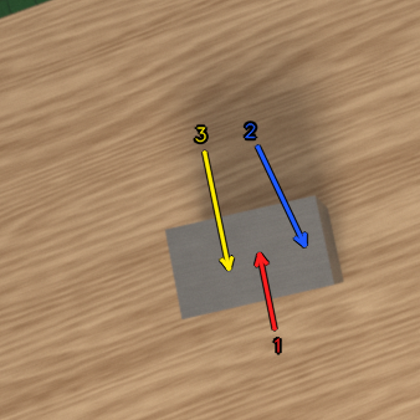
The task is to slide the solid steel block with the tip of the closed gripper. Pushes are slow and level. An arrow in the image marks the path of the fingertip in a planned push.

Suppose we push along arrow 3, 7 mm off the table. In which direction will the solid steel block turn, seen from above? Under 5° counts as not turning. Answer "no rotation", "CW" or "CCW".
CCW
